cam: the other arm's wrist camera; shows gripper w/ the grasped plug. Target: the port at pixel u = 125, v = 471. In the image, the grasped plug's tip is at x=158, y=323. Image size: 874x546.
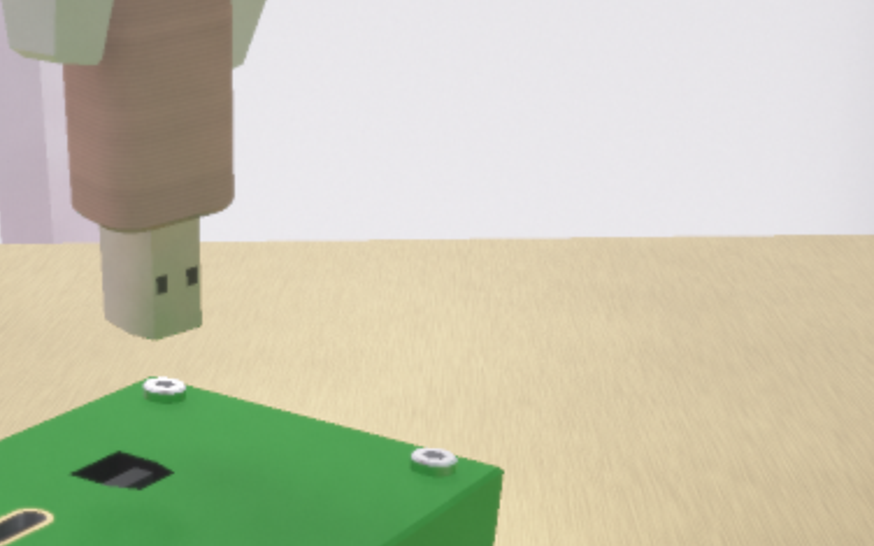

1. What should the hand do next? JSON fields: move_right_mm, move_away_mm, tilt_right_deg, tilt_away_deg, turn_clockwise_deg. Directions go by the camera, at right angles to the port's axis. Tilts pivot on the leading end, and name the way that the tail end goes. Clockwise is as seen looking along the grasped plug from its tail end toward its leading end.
{"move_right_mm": -2.6, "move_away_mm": -10.7, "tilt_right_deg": 4, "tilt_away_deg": 7, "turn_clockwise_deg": -22}
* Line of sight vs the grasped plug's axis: 66°
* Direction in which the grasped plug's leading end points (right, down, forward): [0.00, 0.83, 0.55]
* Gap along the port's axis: 12 mm
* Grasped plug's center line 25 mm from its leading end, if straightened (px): x=168, y=63
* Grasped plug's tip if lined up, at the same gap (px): x=129, y=354
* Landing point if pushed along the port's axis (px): x=153, y=434
